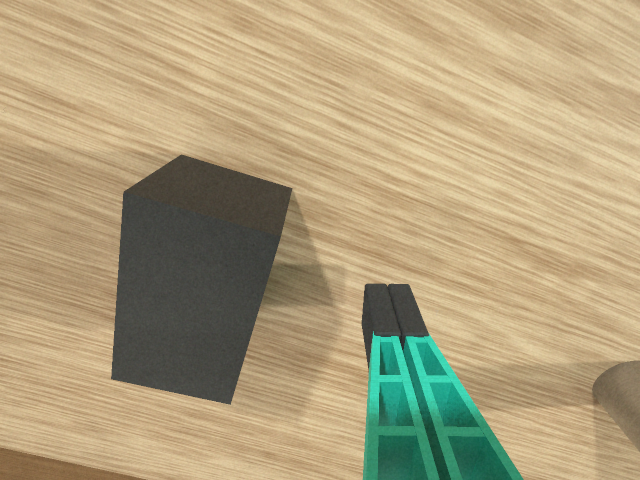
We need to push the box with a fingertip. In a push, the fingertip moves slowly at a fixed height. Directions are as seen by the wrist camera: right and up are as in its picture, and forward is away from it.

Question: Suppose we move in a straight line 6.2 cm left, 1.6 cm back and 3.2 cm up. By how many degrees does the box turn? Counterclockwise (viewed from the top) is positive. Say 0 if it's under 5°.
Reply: 45

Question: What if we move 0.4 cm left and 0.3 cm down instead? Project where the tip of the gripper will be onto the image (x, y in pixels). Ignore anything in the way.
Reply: (374, 314)

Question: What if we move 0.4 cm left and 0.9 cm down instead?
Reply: (373, 330)

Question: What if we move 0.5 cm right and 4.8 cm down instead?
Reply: (398, 436)

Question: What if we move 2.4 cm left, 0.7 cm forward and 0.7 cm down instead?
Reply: (320, 320)
